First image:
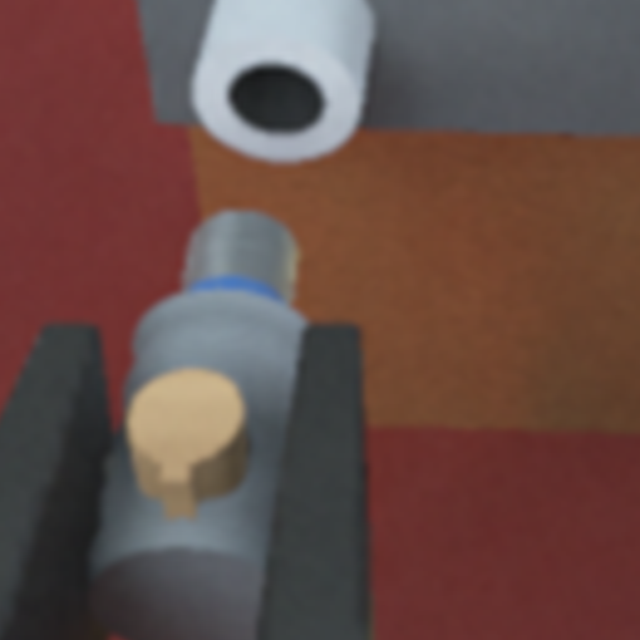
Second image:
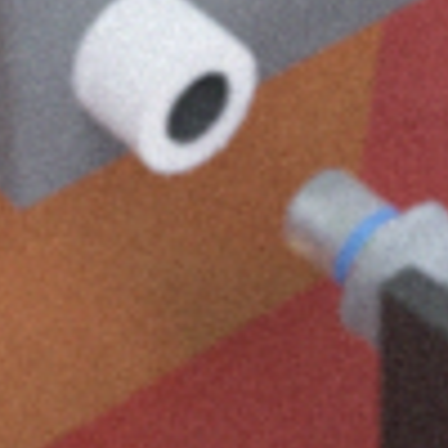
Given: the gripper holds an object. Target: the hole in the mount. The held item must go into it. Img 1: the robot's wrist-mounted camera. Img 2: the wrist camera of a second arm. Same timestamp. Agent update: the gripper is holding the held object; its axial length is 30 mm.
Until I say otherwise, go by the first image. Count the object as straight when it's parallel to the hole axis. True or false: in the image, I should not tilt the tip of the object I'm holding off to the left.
True

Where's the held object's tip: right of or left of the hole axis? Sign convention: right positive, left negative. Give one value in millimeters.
0.0
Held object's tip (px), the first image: (244, 246)
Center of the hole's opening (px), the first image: (276, 99)
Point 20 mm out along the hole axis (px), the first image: (238, 278)
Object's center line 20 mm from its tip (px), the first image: (210, 467)
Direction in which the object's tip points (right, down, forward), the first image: [0.00, -0.59, 0.80]
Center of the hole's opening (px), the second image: (198, 108)
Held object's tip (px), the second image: (314, 206)
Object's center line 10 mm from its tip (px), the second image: (392, 267)
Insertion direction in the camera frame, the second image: [-0.64, -0.64, 0.43]
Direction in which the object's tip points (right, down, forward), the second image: [-0.67, -0.62, 0.41]
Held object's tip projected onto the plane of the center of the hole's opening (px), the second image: (197, 108)
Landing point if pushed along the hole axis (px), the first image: (276, 99)

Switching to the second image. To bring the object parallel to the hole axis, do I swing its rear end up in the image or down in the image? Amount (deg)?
2 deg down
